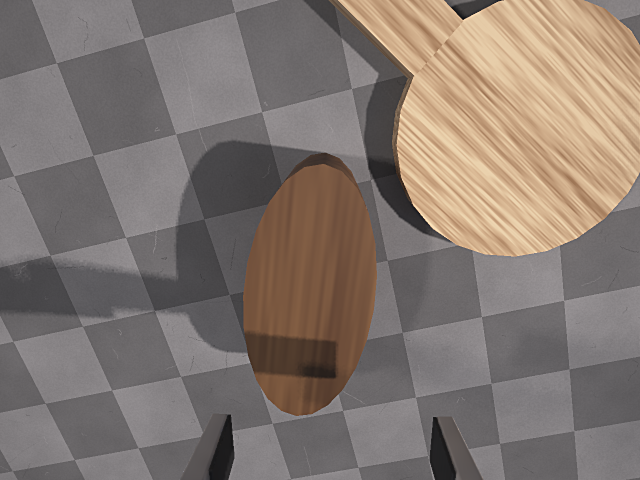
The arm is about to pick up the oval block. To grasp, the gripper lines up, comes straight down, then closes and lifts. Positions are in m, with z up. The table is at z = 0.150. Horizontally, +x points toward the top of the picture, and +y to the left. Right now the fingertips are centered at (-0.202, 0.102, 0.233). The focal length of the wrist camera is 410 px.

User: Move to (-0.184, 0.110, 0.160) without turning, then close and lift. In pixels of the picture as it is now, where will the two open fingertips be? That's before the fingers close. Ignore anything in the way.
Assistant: (249, 290) and (381, 291)

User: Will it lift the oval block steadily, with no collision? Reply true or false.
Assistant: true

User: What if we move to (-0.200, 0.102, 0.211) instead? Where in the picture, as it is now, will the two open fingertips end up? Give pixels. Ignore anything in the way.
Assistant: (246, 388) and (417, 390)

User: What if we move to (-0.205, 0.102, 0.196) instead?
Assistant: (254, 375) and (409, 377)

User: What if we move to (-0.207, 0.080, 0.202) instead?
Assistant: (308, 389) and (470, 391)

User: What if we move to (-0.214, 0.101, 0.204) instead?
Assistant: (255, 405) and (415, 407)

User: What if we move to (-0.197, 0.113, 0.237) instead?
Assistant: (193, 432) and (399, 435)

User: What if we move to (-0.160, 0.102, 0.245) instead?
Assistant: (211, 340) and (455, 342)
